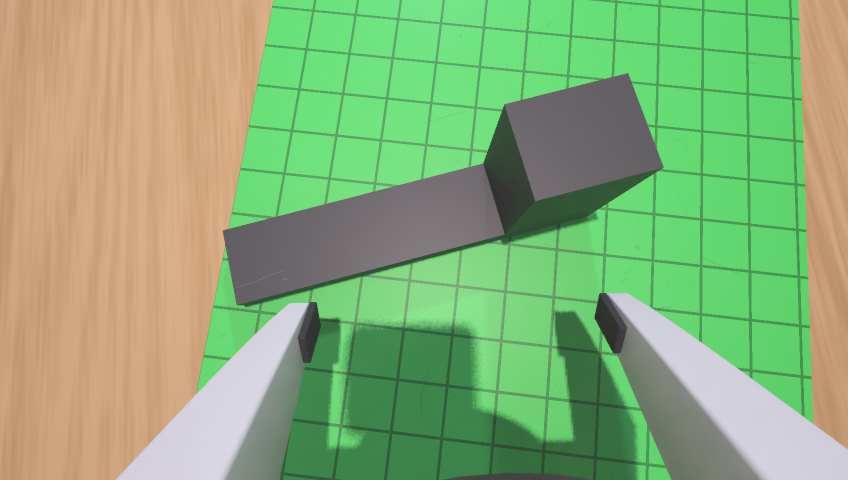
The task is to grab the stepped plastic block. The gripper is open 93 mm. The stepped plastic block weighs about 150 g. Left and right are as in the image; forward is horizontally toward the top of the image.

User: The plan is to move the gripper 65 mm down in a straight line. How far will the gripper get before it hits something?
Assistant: About 58 mm
